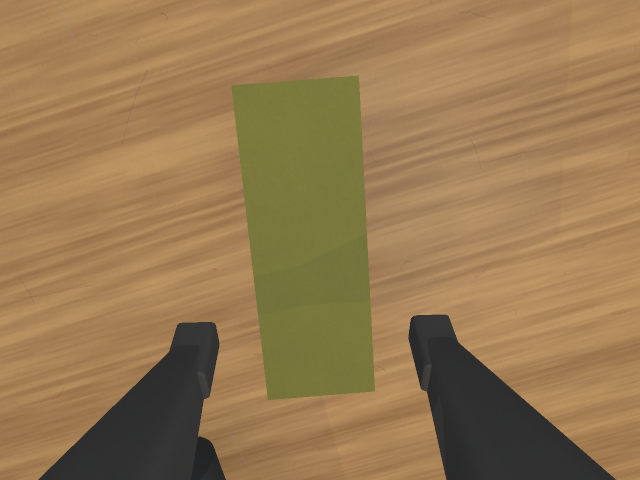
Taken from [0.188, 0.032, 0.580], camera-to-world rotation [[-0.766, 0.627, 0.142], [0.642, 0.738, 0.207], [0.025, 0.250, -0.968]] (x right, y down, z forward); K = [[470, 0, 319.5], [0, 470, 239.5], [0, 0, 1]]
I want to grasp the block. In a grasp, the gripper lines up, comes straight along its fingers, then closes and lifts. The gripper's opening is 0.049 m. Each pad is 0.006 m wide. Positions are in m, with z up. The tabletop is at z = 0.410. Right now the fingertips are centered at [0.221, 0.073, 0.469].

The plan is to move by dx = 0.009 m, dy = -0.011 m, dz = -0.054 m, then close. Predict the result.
A finger hits the block on the way in.

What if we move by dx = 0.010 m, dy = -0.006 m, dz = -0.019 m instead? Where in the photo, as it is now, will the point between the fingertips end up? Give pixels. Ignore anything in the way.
[275, 308]

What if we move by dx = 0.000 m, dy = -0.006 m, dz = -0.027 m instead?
[300, 278]

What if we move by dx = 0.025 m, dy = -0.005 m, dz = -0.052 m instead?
[251, 299]
